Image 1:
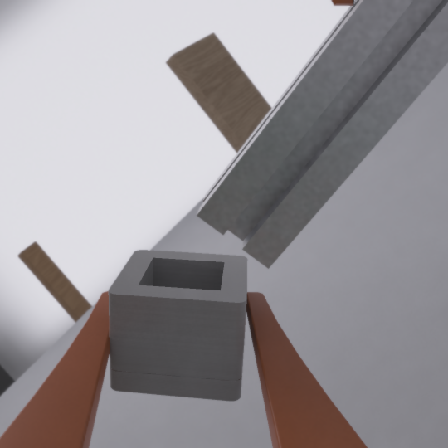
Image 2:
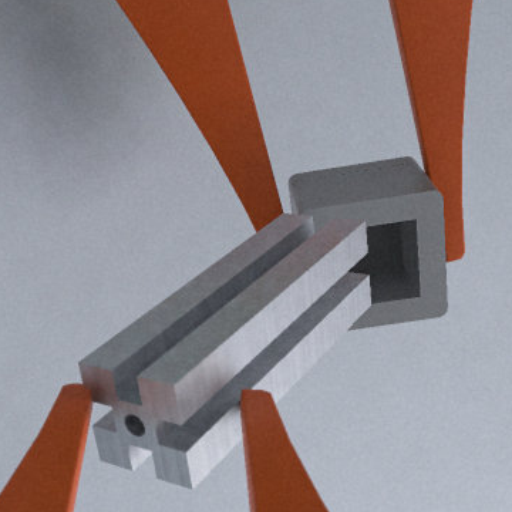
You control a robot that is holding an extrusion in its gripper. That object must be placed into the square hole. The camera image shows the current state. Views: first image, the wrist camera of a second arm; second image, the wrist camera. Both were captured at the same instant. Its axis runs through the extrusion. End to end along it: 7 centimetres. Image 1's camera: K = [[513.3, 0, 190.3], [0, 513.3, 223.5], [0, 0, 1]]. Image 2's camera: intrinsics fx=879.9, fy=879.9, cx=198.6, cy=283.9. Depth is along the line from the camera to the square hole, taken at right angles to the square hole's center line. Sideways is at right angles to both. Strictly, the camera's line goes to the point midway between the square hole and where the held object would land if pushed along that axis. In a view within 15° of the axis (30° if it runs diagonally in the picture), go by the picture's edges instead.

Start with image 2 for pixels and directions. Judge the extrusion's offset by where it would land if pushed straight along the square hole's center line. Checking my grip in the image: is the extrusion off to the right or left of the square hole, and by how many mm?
Left, 9.8 mm
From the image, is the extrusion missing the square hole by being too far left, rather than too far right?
Yes
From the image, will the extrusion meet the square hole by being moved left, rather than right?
No
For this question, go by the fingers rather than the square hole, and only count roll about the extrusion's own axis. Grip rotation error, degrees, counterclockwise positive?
+13°
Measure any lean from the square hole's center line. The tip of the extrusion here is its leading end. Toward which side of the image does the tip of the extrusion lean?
Right
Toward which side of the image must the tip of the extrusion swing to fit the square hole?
Left
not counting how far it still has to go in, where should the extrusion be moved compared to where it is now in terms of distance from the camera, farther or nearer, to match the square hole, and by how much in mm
farther, 14.5 mm
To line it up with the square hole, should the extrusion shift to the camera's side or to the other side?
the other side
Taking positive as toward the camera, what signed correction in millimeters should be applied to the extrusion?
-14.5 mm
